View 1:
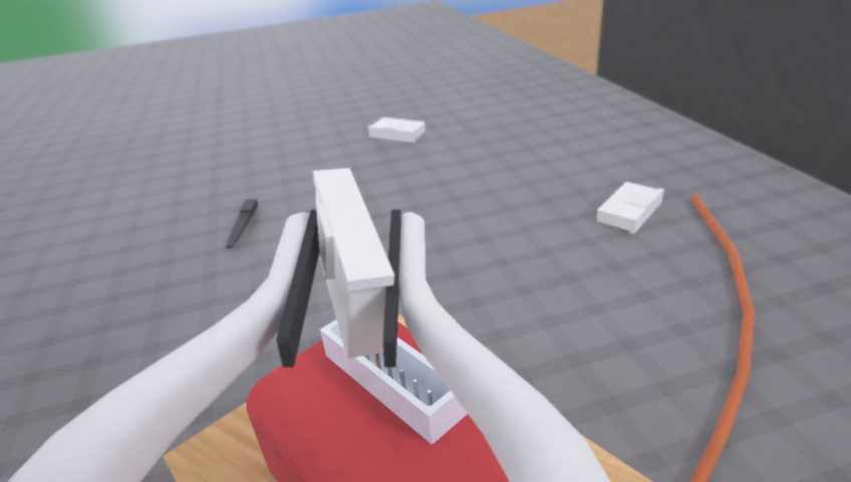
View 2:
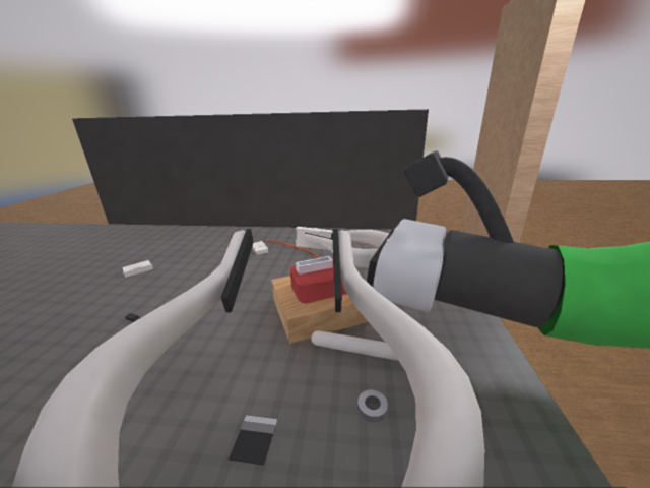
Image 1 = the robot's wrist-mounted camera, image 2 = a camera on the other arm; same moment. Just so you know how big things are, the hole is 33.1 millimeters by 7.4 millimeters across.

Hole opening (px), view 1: (387, 355)
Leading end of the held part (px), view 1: (347, 294)
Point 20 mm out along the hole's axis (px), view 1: (376, 280)
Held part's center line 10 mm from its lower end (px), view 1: (348, 253)
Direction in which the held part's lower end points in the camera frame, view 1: [-0.08, 0.81, 0.58]
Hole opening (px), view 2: (314, 261)
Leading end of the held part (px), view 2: (312, 247)
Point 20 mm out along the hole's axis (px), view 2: (313, 243)
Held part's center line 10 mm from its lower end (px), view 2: (313, 237)
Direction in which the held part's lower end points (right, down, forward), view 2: [-0.09, 0.96, 0.28]
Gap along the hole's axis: 18 mm
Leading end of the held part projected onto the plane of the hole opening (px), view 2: (313, 264)
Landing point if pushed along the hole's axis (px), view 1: (360, 363)
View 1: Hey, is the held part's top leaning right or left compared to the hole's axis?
Right
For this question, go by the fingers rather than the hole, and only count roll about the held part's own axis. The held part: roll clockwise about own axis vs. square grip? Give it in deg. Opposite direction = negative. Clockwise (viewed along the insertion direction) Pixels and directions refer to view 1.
-17
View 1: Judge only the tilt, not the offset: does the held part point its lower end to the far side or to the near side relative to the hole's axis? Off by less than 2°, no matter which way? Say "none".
Far side
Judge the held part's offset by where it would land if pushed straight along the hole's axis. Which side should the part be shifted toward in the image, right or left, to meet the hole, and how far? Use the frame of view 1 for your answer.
Right, 6 mm
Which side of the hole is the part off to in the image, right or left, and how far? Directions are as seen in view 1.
Left, 6 mm
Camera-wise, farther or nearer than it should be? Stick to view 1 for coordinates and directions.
Nearer
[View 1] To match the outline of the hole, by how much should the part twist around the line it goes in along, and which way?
Anticlockwise, 26°.
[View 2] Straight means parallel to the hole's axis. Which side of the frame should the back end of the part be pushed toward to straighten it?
Left
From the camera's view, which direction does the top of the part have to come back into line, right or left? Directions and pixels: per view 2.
Left
